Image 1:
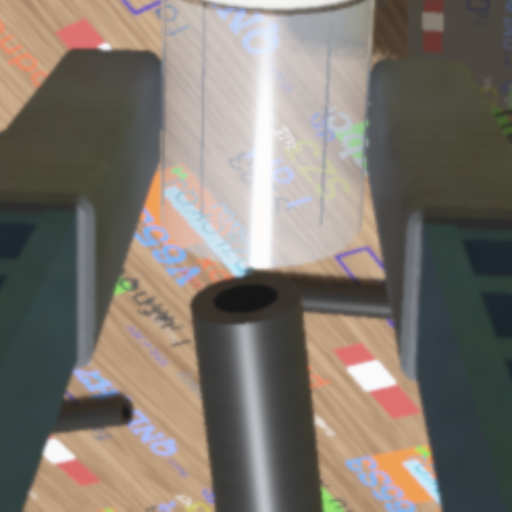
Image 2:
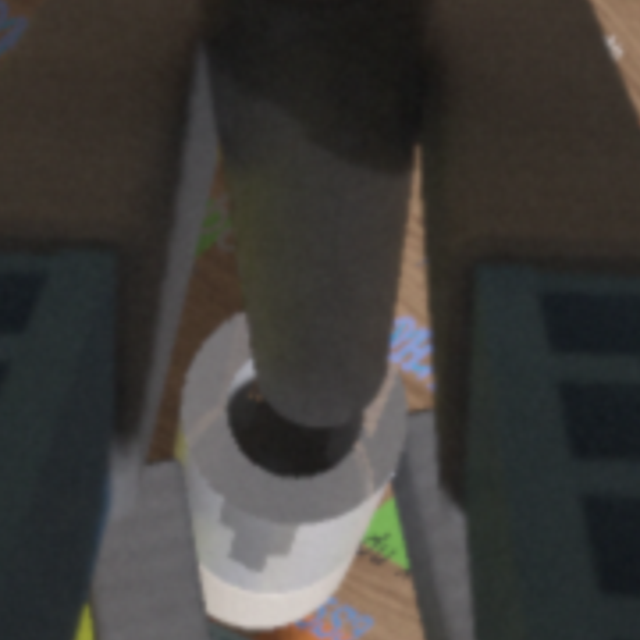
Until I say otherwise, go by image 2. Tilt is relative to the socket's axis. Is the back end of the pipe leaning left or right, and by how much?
Left, 4°
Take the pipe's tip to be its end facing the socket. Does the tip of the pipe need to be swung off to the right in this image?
No.
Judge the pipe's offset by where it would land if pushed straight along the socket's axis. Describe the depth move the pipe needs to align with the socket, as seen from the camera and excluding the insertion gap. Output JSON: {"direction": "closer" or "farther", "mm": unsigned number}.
{"direction": "closer", "mm": 1.6}
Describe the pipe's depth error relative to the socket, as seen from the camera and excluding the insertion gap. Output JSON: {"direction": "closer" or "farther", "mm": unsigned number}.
{"direction": "farther", "mm": 1.6}
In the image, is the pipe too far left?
No
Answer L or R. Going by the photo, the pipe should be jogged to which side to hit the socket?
L
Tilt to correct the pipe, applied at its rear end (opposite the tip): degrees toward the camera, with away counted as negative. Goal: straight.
-9°
